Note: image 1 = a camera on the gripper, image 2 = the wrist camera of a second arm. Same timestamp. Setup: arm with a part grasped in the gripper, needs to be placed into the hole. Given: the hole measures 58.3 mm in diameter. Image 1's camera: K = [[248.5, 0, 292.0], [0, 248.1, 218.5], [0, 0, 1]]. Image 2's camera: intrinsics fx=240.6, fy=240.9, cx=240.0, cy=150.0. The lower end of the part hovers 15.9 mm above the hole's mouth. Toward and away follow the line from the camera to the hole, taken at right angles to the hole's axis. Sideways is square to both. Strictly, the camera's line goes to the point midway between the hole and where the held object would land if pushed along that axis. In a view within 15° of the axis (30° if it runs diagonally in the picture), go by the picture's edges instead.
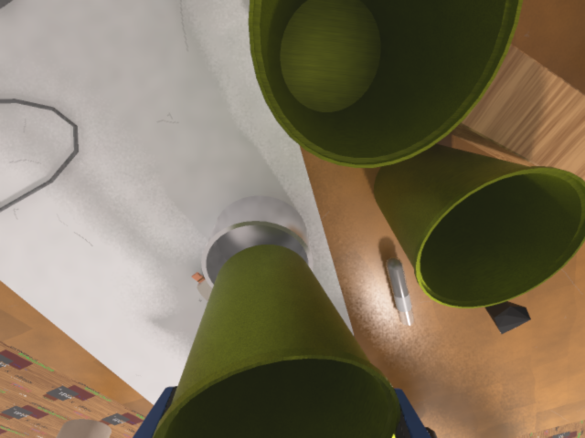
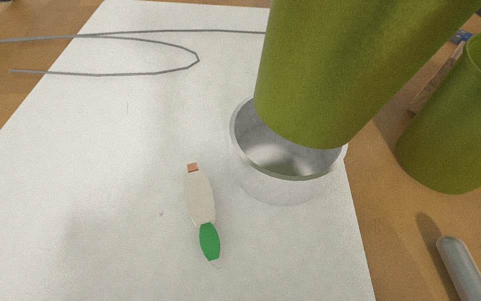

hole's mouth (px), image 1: (258,268)
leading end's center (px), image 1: (265,288)
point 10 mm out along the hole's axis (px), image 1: (257,280)
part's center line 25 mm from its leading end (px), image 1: (269,323)
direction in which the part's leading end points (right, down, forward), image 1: [-0.17, -0.34, 0.92]
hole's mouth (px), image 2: (288,128)
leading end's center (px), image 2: (304,109)
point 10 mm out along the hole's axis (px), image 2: (292,115)
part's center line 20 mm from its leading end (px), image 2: (323,72)
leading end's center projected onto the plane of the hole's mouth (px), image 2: (296,130)
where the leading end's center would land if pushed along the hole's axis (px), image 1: (266,267)
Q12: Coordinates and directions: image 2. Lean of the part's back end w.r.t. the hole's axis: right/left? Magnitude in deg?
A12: 7° right
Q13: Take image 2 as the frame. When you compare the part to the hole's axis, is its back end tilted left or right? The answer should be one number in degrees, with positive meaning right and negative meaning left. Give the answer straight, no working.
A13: 7
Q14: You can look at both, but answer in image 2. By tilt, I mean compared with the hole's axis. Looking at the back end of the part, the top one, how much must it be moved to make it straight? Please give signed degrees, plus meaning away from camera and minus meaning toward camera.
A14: -9°
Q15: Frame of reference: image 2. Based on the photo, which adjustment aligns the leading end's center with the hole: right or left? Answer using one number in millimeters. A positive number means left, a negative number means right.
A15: 4.6
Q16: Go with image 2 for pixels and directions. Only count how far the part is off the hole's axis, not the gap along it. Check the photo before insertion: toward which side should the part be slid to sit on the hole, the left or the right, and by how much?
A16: The left, 4.6 mm
